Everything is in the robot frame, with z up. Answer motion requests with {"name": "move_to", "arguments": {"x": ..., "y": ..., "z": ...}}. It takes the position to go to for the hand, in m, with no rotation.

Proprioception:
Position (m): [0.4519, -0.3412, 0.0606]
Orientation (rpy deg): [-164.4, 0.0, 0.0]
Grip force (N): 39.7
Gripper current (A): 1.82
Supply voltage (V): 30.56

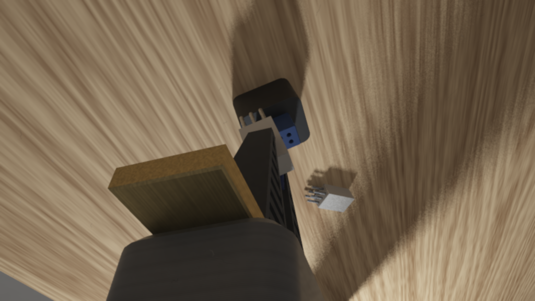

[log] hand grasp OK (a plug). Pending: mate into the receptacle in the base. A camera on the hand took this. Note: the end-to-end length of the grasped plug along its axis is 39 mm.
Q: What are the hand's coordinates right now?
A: [0.4519, -0.3412, 0.0606]
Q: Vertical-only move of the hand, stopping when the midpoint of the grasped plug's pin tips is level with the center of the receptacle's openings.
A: {"name": "move_to", "arguments": {"x": 0.4519, "y": -0.3412, "z": 0.0604}}
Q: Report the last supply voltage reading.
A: 30.56 V
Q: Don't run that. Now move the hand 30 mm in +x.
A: {"name": "move_to", "arguments": {"x": 0.4819, "y": -0.3412, "z": 0.0606}}
